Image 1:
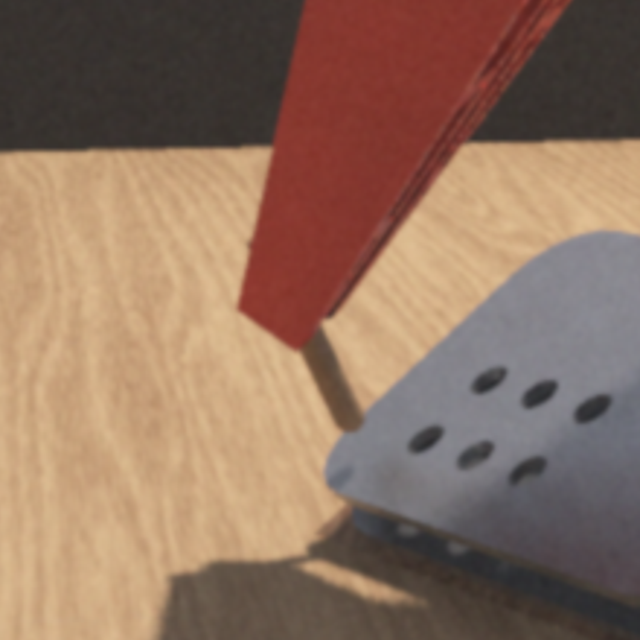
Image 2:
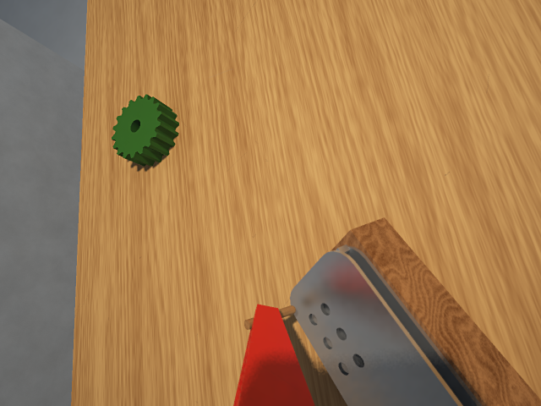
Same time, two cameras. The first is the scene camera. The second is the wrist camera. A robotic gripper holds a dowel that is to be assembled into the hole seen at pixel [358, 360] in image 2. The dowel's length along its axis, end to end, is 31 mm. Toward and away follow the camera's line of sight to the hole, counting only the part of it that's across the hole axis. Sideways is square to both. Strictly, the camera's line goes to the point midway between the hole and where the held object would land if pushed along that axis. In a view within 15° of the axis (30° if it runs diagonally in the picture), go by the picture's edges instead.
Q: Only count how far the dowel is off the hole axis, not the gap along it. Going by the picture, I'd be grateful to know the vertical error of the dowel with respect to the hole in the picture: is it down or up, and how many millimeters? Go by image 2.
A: Up, 34 mm
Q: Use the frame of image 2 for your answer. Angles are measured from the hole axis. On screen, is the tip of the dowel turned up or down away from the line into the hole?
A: down
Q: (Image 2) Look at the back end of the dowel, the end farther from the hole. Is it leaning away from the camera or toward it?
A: Toward it
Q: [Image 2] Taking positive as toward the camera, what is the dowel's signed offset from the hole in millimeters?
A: -18 mm
